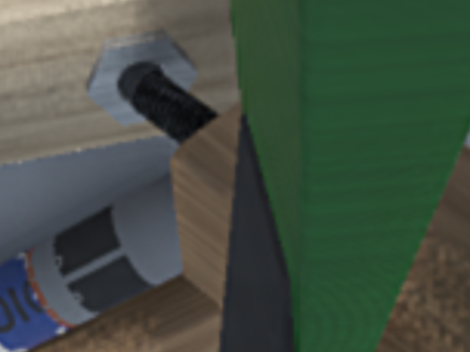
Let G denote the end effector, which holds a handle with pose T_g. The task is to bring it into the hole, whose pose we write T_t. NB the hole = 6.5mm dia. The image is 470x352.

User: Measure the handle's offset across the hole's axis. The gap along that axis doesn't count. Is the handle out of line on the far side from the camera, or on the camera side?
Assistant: On the camera side, 1 mm.
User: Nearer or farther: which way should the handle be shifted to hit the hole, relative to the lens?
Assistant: Farther
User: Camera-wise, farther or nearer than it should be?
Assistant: Nearer
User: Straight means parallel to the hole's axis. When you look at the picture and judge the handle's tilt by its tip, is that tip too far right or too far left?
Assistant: The tip is too far left.
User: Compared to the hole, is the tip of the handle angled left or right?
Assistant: Left.
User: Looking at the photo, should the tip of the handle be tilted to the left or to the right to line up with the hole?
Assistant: To the right.
